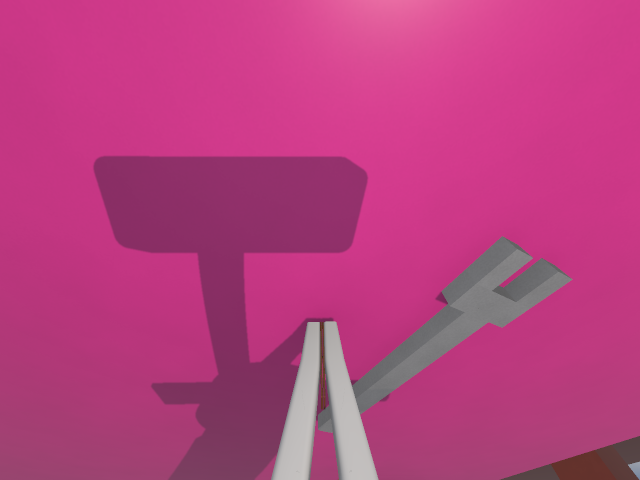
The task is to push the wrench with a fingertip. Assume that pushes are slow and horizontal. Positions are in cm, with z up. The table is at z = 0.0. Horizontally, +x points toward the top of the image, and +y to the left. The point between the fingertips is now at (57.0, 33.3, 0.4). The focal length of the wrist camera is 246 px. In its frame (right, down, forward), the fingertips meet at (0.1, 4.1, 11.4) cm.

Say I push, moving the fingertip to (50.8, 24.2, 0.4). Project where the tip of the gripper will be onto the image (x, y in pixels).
(471, 392)

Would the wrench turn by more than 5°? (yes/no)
yes

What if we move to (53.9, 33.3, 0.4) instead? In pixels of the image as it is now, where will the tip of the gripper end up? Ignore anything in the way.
(321, 364)
